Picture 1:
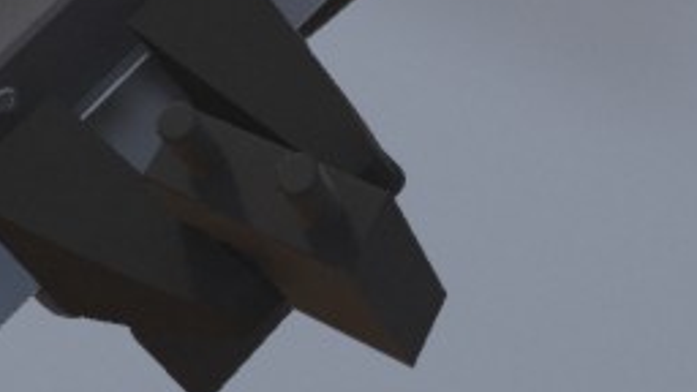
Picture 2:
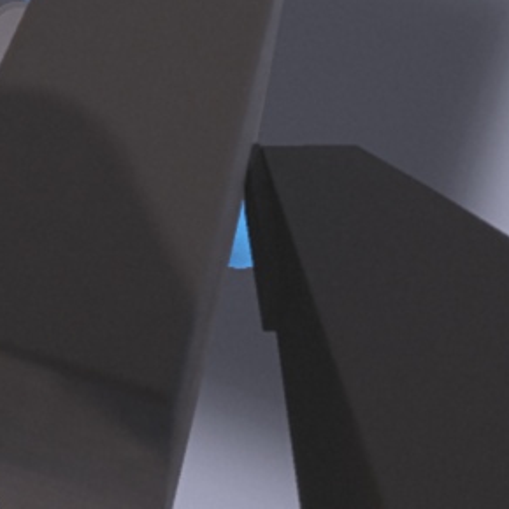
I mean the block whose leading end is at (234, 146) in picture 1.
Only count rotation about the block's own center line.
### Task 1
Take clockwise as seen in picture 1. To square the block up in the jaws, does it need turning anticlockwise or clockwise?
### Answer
Clockwise
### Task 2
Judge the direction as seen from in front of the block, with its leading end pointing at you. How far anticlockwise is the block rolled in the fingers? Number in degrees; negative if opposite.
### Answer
16
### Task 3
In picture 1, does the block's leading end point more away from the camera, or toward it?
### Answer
Toward
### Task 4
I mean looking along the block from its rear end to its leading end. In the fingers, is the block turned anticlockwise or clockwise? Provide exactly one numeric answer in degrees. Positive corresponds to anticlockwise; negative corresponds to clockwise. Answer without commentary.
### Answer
-16
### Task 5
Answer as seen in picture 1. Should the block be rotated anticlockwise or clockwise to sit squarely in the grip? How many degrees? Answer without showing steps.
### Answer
Clockwise, 16 degrees
